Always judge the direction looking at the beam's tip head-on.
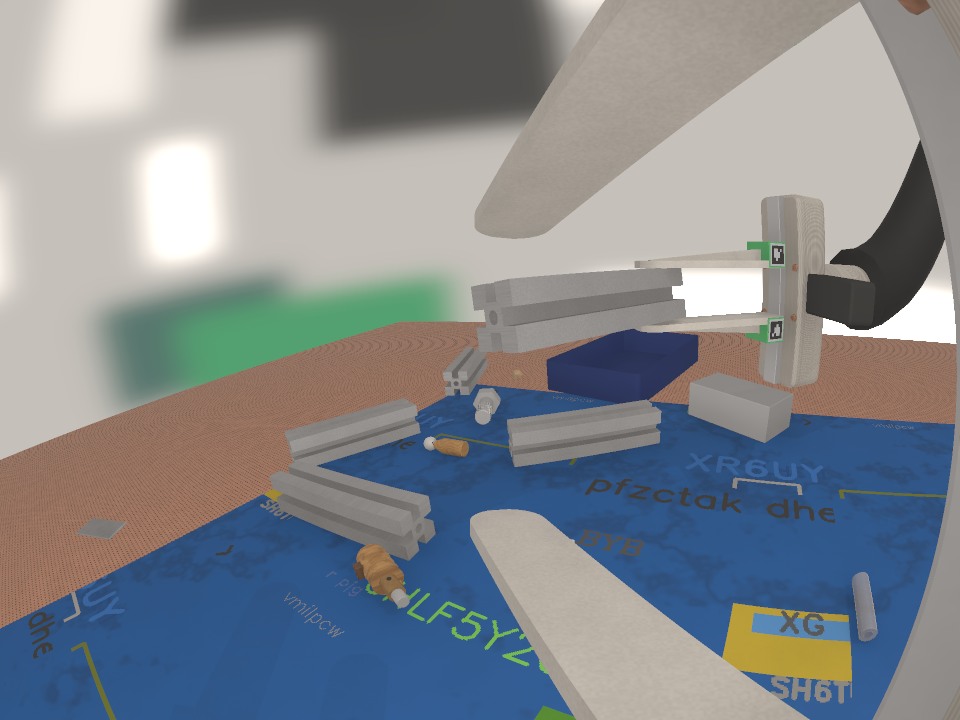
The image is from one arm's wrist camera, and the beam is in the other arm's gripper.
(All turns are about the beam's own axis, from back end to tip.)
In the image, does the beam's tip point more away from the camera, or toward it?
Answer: Toward
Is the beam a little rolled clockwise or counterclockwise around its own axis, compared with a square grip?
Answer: Counterclockwise
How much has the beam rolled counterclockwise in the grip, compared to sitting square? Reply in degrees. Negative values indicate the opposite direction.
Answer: 7
